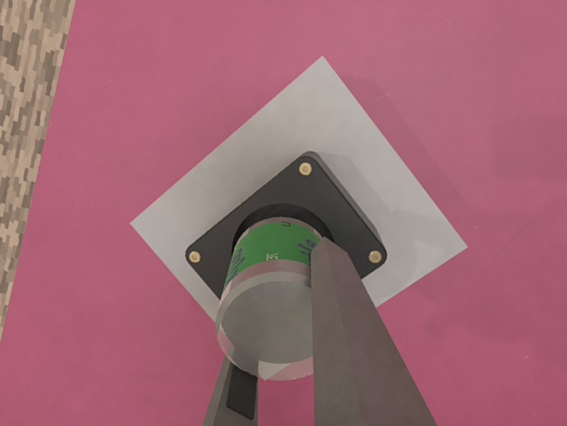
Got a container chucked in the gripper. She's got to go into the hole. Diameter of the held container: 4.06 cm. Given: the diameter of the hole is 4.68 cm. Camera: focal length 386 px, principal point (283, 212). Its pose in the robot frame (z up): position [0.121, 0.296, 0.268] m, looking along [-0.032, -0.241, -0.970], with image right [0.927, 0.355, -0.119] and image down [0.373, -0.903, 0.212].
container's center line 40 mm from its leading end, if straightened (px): (265, 300)

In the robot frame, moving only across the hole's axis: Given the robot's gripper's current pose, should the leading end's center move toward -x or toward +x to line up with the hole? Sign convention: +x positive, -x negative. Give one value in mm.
0.1

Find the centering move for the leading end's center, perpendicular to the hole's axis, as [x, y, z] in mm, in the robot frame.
[0.1, -0.1, 0.0]
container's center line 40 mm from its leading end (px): (280, 316)
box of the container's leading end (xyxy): [238, 219, 324, 297]

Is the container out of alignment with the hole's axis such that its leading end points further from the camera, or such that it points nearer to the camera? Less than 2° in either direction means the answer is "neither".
nearer

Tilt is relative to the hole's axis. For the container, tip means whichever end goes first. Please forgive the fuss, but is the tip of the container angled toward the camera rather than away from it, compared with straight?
Yes
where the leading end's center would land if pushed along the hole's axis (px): (283, 255)

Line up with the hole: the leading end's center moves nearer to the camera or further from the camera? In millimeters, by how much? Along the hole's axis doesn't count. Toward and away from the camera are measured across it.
further, 0.1 mm
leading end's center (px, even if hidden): (281, 260)
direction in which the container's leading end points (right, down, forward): [0.00, -0.35, 0.94]

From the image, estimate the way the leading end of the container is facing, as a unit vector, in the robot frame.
[-0.16, 0.09, -0.98]
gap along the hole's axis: 6.5 mm
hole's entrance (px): (283, 255)
